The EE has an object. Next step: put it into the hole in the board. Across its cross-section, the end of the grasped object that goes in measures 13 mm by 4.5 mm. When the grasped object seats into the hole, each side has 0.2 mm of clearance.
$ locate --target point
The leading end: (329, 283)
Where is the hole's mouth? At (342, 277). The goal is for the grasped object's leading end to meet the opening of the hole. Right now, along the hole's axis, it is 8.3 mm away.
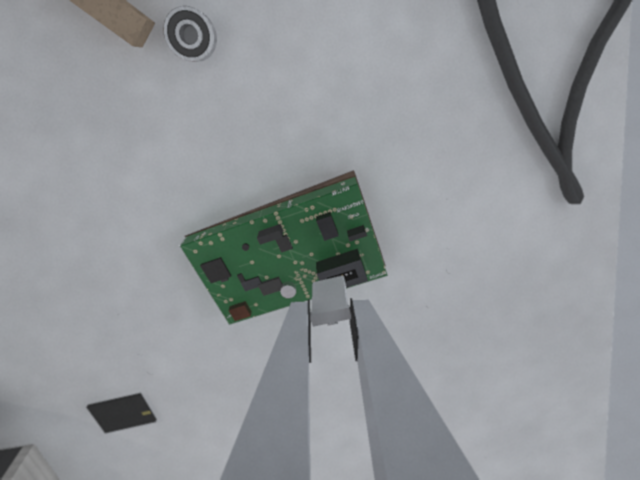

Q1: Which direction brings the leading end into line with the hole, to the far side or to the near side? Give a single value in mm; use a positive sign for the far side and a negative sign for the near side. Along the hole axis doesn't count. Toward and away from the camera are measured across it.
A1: 4

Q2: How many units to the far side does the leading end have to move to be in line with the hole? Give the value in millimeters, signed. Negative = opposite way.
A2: 4

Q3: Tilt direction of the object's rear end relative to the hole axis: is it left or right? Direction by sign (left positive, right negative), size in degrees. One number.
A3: 1

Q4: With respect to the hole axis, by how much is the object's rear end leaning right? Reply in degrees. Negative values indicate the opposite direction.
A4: -1

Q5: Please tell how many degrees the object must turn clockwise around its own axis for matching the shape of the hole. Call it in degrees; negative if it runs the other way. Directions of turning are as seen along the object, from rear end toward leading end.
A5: -6

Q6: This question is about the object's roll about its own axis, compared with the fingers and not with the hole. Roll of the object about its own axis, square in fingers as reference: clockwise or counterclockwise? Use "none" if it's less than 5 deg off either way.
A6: counterclockwise

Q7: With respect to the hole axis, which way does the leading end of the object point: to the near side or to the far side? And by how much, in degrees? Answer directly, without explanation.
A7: far side, 4 deg

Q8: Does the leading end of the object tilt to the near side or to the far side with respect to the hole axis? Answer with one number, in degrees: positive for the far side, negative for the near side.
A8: 4

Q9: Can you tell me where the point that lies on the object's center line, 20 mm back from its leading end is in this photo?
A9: (330, 311)

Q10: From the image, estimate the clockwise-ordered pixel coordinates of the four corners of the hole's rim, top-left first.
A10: (326, 277), (355, 268), (358, 277), (330, 286)

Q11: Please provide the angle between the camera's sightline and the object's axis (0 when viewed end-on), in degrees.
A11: 31 deg

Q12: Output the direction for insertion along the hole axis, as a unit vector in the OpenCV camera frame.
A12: [-0.02, -0.46, 0.89]

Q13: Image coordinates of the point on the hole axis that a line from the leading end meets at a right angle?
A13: (344, 288)

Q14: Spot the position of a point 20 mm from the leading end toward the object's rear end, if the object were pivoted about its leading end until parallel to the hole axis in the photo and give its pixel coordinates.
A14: (331, 314)
